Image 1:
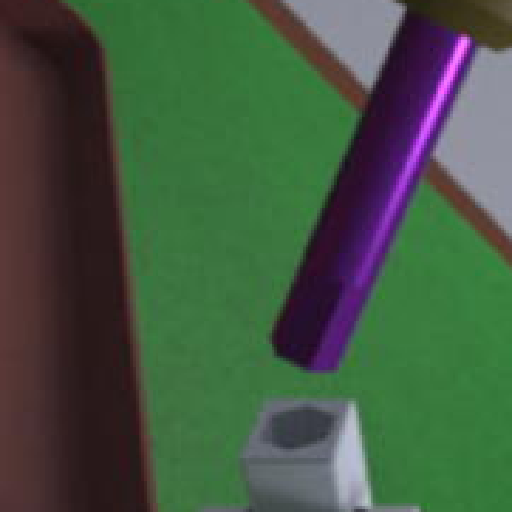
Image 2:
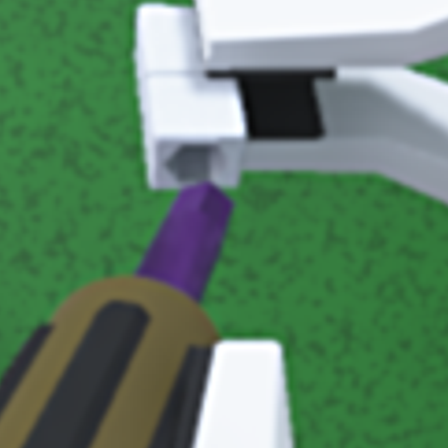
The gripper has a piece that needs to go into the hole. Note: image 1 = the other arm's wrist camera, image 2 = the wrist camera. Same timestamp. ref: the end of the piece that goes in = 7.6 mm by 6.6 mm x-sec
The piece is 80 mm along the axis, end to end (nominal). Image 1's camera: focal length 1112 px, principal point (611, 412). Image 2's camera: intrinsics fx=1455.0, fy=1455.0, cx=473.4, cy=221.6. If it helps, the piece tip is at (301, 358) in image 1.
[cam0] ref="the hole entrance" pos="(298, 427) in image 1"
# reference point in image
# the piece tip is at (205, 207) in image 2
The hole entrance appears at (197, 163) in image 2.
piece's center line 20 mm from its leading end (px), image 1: (378, 178)
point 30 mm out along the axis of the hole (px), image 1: (244, 158)
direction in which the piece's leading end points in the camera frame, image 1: [-0.45, 0.86, 0.25]
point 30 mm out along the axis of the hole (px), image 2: (225, 364)
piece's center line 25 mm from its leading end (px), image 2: (163, 296)
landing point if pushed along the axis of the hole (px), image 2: (197, 154)
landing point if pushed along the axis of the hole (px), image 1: (314, 426)

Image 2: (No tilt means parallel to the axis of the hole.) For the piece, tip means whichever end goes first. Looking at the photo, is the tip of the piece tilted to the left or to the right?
To the right.

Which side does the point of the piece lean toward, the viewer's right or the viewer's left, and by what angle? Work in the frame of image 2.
The viewer's right, 13°

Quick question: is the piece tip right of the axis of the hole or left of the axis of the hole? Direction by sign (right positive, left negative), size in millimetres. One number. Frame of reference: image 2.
0

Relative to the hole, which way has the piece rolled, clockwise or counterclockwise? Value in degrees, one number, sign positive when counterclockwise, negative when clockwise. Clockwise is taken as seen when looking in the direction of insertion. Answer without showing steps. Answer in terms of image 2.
22

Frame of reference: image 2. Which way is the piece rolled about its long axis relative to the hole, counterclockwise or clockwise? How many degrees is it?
22° counterclockwise

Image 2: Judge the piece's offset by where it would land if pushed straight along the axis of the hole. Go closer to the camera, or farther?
Farther.

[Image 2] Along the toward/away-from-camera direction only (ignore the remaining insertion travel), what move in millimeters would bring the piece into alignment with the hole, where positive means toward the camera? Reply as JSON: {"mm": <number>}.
{"mm": -2}

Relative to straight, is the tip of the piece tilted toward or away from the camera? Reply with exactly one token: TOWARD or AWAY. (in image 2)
AWAY

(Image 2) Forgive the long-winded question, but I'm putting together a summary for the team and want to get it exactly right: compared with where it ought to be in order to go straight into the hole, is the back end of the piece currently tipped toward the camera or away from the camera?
Toward
